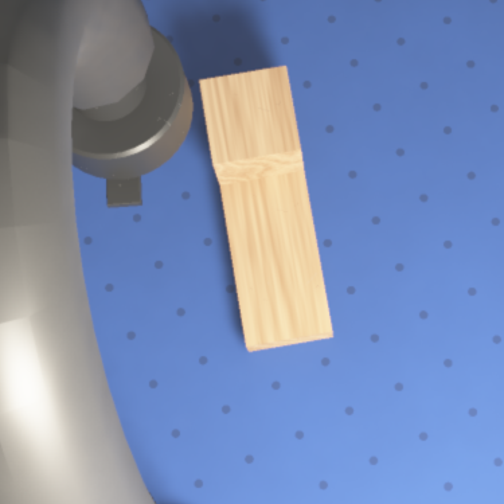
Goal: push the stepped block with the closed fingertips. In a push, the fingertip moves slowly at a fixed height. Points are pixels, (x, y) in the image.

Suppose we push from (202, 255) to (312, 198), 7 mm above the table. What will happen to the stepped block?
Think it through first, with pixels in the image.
In the image, it goes mostly right.
The center of mass is at (262, 179). Projected to the push's height, it's at (263, 186).
The push's line passes below the center of mass.
Pushing right, below the center of mass, turns it counterclockwise.
Answer: It slides, and turns counterclockwise by about 40° (seen from above).
